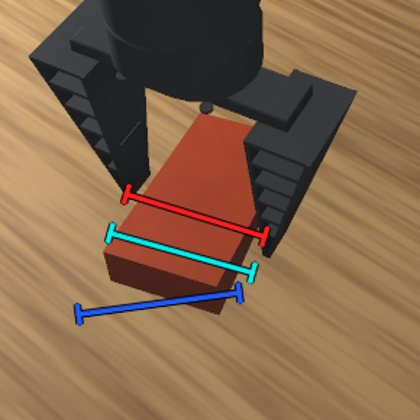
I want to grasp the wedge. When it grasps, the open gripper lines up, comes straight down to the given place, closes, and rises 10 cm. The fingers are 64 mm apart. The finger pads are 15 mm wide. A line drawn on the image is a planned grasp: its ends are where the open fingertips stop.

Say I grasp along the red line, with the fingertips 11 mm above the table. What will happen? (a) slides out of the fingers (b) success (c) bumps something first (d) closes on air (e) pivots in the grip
b
